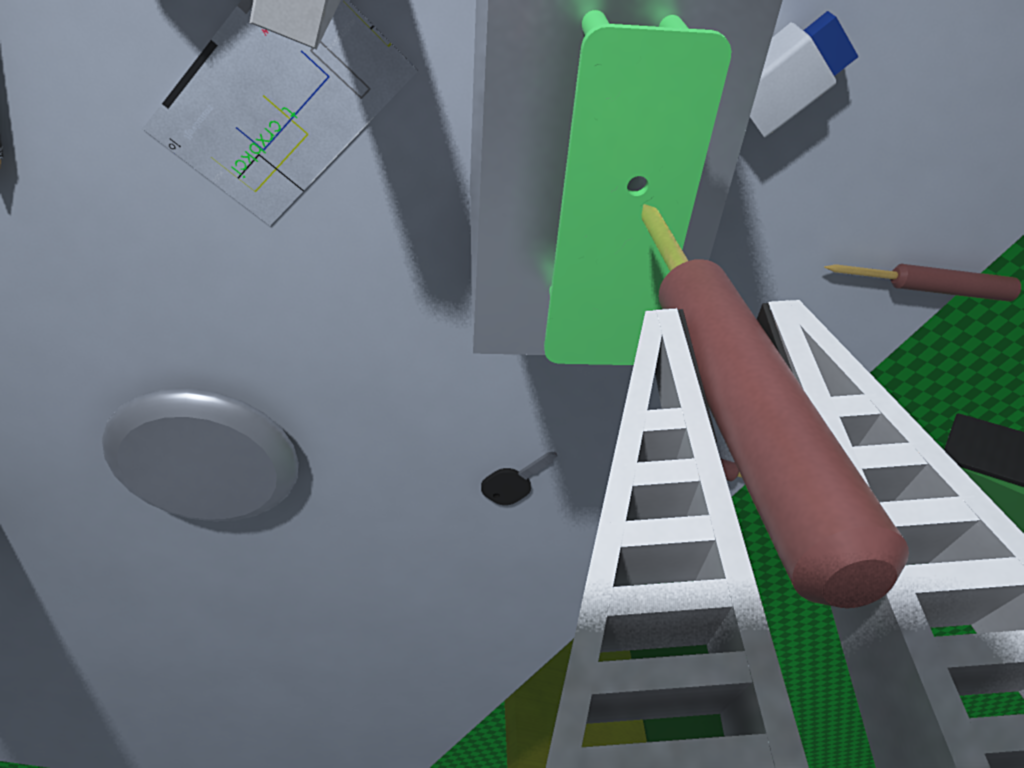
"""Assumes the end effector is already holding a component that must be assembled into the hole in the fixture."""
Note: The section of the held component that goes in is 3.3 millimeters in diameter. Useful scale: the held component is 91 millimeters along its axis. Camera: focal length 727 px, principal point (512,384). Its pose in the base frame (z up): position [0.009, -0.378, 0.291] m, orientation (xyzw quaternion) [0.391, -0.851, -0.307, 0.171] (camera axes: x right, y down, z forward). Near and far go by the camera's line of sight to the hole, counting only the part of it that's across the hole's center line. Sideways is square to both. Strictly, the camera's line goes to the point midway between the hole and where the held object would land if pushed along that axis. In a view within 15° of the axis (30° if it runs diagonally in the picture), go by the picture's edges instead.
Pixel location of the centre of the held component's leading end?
(644,205)
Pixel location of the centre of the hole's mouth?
(637,186)
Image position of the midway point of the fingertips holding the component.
(717,323)
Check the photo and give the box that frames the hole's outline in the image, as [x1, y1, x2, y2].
[627, 176, 648, 195]
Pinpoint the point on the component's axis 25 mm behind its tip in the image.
(676,262)
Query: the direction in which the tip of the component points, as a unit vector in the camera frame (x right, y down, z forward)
[-0.06, -0.57, 0.82]
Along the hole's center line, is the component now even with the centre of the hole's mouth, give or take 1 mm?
no
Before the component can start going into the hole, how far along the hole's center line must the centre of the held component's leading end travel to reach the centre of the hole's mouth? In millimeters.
7.2 mm
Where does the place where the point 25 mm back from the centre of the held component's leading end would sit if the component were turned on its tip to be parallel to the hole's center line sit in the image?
(672,276)
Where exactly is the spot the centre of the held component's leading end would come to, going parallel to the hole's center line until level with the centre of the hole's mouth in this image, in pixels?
(637,188)
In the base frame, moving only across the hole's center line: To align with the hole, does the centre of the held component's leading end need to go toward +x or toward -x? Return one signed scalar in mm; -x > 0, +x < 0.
-0.4
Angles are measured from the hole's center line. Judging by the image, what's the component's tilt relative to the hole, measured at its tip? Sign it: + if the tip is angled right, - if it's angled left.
-3°
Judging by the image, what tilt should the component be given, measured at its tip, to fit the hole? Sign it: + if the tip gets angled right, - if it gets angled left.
3°
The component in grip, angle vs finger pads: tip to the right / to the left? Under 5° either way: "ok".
ok
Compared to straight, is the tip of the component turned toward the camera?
No
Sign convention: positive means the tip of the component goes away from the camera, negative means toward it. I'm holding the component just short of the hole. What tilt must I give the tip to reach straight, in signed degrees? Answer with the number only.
-5
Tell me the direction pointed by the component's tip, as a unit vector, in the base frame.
[-0.07, 0.08, -0.99]
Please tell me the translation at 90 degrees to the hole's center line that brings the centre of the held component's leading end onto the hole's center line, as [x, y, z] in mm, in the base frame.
[0.4, -0.3, 0.0]
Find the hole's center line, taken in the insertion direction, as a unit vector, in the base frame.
[0.00, 0.00, -1.00]
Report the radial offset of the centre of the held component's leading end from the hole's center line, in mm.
0.5 mm
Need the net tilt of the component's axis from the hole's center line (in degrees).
6°
